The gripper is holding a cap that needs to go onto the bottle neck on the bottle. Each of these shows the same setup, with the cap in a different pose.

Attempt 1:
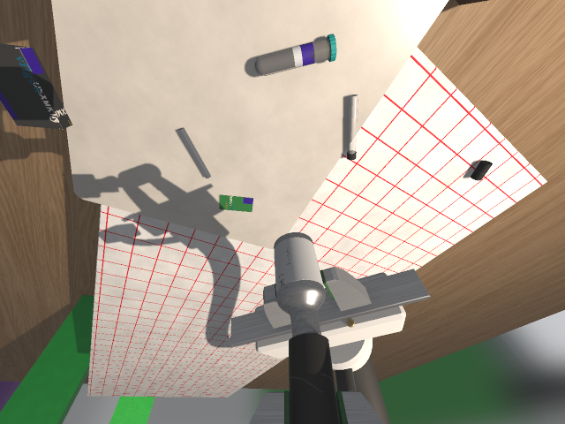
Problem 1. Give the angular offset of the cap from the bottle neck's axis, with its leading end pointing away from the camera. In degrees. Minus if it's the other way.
-1

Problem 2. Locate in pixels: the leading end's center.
[308, 340]

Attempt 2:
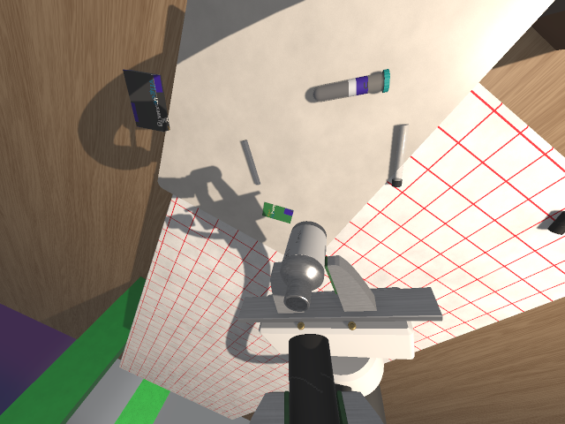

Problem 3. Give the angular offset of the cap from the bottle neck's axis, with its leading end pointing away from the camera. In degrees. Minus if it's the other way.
-9

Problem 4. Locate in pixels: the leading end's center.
[308, 340]

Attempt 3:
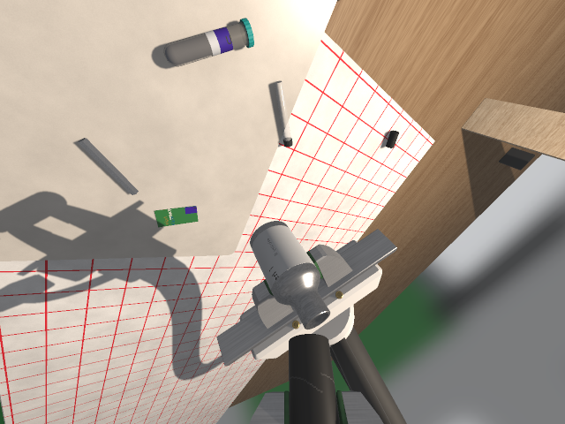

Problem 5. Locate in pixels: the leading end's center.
[308, 340]

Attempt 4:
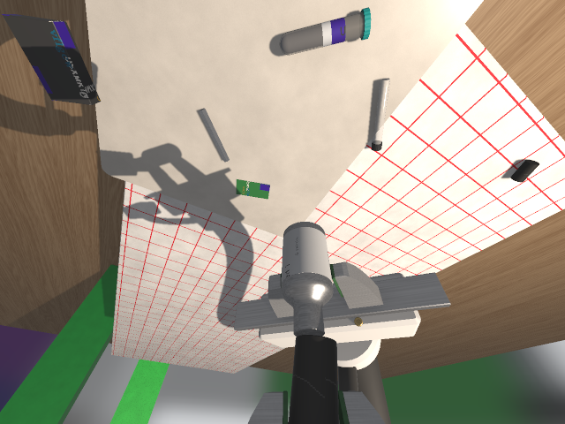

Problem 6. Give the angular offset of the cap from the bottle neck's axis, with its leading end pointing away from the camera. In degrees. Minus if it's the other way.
-5

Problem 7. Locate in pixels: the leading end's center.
[316, 339]

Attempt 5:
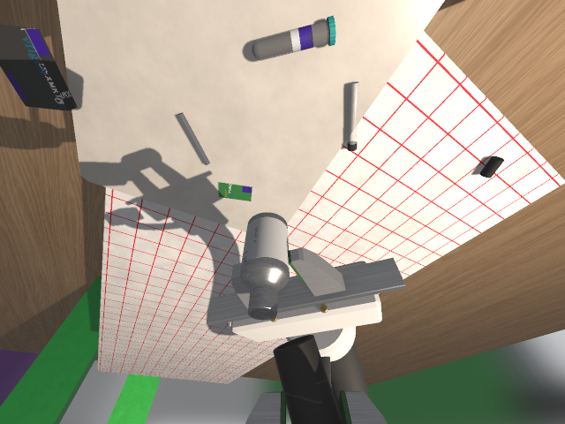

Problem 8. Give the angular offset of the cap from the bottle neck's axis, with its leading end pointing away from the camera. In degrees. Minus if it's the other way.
-23

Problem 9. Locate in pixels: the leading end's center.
[293, 342]

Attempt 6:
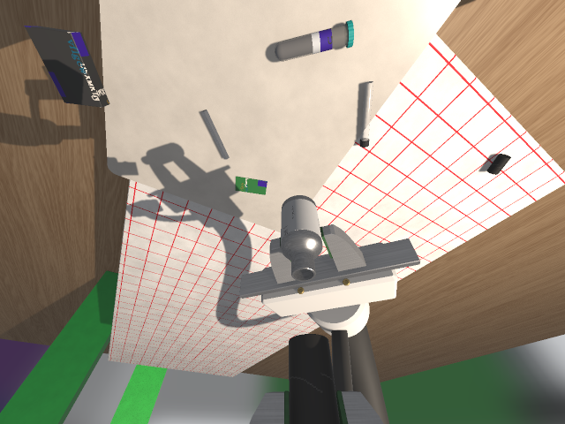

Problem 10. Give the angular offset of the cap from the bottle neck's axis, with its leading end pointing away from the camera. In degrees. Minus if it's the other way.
0

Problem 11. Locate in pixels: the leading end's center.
[308, 340]

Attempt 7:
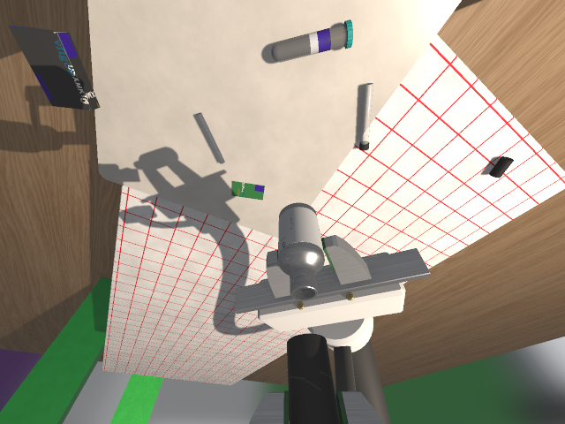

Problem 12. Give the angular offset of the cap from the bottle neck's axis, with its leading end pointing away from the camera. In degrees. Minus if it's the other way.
2

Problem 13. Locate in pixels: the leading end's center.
[306, 341]

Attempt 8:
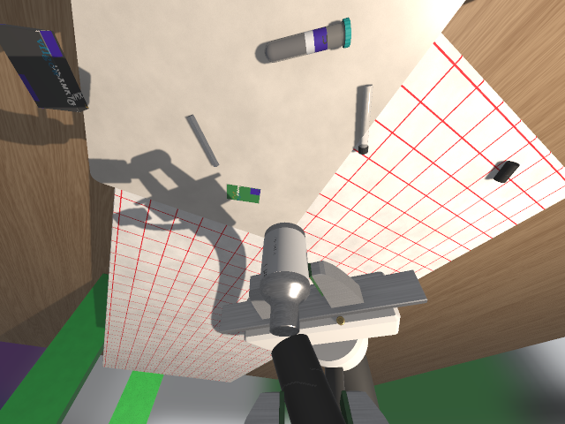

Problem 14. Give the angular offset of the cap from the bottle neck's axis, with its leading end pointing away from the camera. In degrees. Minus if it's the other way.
5

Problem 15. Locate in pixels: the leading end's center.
[290, 345]
